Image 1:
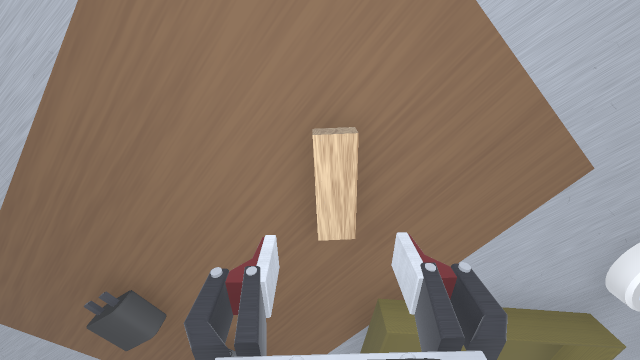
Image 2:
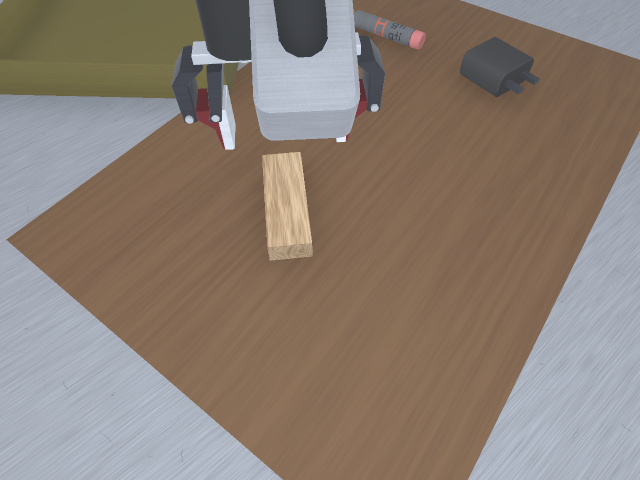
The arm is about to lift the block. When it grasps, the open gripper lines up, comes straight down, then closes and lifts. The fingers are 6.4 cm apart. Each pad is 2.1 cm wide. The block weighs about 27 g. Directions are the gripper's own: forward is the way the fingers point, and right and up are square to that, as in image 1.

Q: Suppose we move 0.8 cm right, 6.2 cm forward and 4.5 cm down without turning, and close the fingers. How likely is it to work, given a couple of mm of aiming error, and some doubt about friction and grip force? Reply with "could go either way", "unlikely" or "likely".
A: could go either way

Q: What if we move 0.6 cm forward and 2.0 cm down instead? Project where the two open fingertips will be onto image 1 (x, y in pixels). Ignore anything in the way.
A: (281, 270) and (387, 267)

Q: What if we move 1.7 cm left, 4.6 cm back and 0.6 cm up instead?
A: (212, 325) and (384, 321)

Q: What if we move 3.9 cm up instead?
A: (271, 188) and (403, 186)

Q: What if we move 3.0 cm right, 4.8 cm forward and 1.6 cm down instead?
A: (327, 222) and (411, 221)
